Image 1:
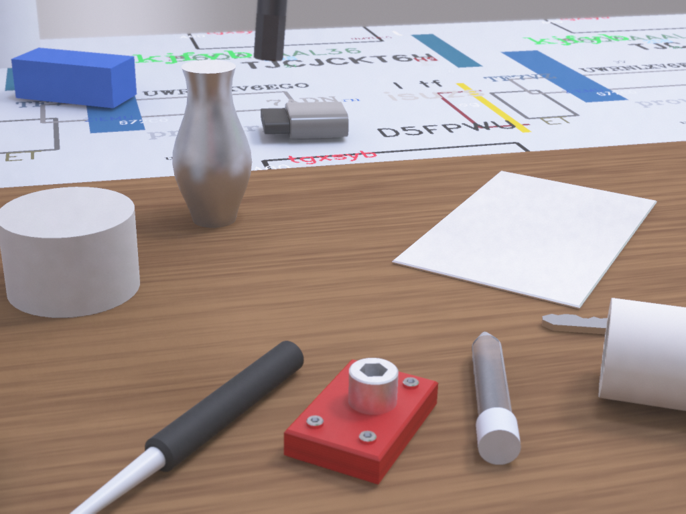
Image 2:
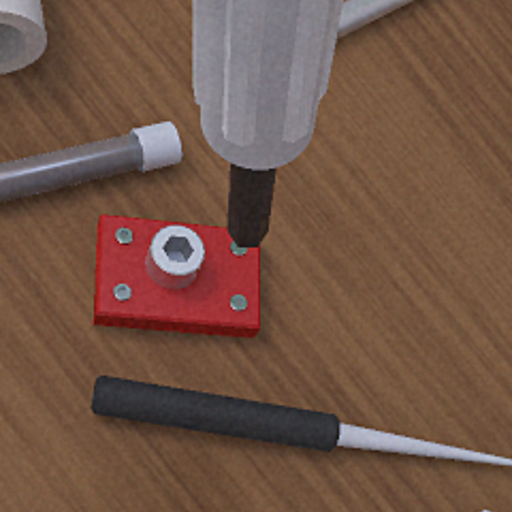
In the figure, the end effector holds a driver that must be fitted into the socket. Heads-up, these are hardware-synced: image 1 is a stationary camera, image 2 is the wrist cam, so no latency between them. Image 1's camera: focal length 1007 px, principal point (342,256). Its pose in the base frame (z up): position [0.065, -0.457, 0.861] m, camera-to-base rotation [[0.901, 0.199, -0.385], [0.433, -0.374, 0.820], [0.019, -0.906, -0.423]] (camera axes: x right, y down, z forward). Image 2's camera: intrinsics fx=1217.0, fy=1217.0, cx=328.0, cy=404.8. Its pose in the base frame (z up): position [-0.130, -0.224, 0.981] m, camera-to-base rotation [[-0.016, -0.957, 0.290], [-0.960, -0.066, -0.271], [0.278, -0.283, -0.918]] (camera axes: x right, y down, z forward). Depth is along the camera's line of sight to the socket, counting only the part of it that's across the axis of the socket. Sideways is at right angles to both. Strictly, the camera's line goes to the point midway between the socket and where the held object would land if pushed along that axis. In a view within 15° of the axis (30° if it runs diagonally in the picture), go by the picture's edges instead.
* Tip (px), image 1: (268,60)
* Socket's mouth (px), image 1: (373,369)
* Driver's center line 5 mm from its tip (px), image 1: (269,37)
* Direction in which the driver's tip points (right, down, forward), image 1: [-0.09, 0.96, 0.27]
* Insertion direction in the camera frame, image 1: [-0.02, 0.91, 0.42]
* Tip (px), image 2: (247,231)
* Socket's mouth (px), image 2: (178,249)
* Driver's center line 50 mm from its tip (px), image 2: (262,59)
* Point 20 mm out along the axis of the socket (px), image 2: (194,210)
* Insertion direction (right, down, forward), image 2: [-0.28, 0.28, 0.92]
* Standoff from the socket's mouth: 73.0 mm
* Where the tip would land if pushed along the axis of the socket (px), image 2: (174,371)
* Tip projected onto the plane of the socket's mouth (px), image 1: (271,342)
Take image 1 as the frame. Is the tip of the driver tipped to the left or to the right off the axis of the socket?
Left
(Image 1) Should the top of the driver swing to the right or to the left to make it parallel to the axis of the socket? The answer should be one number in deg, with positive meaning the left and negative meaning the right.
+4
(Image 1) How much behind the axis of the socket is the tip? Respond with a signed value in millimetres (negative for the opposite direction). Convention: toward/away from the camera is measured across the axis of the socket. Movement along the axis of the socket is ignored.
+13.1
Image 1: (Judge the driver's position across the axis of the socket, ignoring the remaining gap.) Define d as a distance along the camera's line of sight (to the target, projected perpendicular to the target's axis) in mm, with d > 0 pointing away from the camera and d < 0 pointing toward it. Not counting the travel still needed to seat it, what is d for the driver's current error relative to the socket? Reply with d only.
13.1
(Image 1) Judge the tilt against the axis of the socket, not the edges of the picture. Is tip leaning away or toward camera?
toward
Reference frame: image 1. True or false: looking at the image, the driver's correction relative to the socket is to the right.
True
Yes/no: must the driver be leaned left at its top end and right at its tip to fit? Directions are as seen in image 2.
no
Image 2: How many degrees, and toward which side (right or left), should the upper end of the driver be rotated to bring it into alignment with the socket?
9° to the right
